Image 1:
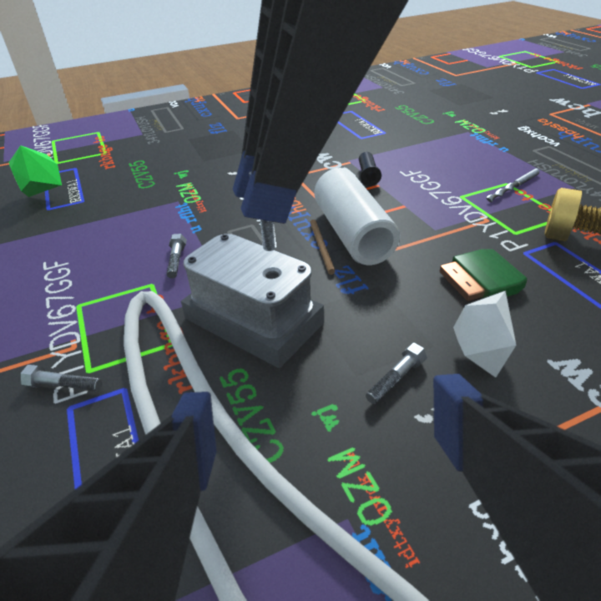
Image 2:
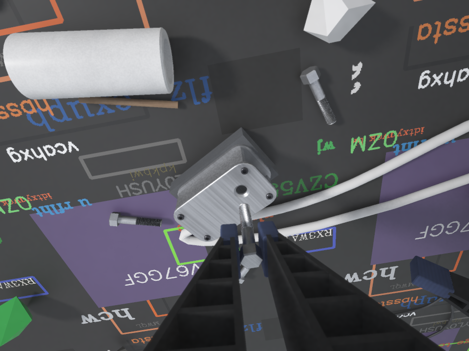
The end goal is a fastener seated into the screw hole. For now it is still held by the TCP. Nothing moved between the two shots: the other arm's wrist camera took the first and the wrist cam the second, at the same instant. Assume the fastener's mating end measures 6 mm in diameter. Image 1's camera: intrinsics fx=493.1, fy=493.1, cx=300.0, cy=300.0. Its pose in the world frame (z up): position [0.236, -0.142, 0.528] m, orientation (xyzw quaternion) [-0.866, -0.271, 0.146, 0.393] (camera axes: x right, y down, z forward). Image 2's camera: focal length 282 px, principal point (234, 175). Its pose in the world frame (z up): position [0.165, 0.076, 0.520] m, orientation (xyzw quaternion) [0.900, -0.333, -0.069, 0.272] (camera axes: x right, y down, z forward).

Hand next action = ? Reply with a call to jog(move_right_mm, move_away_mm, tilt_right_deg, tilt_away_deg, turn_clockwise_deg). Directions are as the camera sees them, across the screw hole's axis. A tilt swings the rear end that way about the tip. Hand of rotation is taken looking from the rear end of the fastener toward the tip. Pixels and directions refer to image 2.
jog(-0.2, -0.1, 0, 0, 0)
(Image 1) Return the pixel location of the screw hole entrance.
(272, 273)
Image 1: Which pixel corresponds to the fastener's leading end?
(269, 247)
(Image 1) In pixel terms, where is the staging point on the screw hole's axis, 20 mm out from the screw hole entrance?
(268, 236)
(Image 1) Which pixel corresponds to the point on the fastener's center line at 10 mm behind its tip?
(267, 228)
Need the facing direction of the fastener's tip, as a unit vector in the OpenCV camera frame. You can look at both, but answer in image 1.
[0.04, 0.76, 0.65]
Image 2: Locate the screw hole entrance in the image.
(241, 191)
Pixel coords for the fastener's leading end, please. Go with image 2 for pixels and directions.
(244, 207)
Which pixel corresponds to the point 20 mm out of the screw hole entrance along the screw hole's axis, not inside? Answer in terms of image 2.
(244, 213)
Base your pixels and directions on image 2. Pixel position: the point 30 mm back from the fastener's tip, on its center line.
(249, 249)
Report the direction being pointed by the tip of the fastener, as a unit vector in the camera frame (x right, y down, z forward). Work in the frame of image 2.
[-0.05, -0.54, 0.84]
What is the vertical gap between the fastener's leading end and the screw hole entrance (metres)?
0.0143 m
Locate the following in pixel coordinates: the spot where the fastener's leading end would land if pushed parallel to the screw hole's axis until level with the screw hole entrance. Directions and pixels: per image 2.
(242, 191)
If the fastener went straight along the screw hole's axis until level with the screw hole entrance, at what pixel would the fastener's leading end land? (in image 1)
(272, 273)
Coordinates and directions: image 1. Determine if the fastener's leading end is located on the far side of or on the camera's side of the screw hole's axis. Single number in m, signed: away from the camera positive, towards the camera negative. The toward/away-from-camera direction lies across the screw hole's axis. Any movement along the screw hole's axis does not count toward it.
-0.0003
